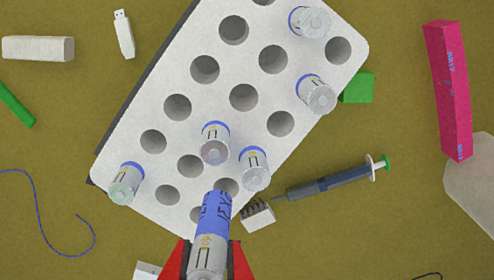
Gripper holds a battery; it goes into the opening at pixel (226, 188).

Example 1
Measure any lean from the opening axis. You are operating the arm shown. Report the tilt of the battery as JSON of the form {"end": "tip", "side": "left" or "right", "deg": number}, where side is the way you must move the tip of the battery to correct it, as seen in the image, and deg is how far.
{"end": "tip", "side": "left", "deg": 4}
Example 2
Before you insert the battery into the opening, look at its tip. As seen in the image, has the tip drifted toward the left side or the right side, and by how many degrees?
The right side, 4 degrees
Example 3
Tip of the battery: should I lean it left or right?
Left.
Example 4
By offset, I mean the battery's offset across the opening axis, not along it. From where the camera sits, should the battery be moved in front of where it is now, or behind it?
behind
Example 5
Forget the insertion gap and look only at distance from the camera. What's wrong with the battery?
Too close to the camera.
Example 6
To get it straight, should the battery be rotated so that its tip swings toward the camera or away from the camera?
Away from the camera
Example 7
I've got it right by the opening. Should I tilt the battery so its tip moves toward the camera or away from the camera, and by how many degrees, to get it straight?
Tip away from the camera, 4°
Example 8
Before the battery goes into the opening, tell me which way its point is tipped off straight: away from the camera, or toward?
Toward
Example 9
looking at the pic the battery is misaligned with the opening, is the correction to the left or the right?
to the right
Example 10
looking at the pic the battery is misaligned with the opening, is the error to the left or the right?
to the left
